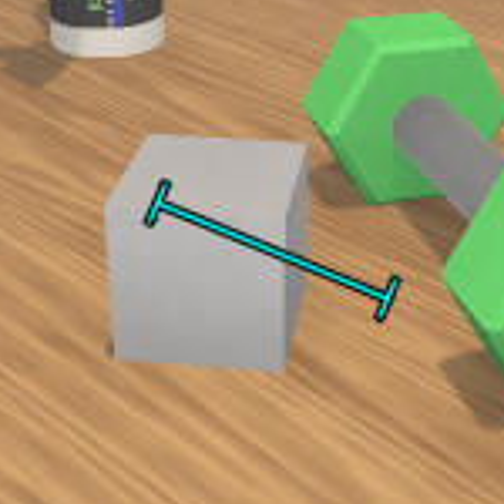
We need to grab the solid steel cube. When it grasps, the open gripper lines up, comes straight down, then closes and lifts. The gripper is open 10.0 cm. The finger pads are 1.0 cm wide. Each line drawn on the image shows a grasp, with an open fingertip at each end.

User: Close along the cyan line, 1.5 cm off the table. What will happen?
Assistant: It slips out as the fingers close.
